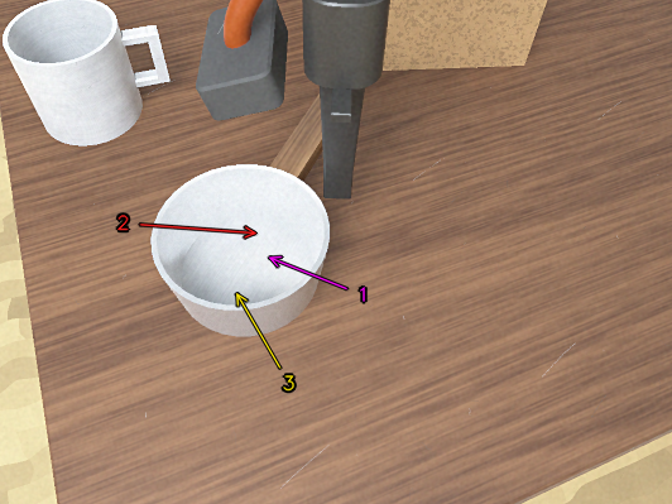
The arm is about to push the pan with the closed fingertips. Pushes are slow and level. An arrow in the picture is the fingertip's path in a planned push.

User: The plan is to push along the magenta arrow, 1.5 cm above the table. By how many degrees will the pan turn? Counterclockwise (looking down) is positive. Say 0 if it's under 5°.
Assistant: 0
